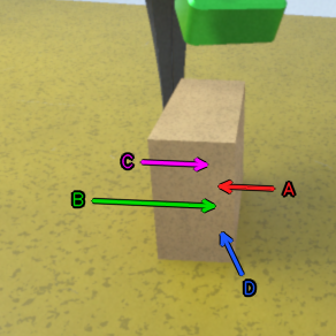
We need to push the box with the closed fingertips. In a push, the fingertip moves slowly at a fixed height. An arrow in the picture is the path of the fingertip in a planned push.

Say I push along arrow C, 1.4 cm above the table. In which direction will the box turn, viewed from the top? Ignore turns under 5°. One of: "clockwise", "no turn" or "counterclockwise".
clockwise
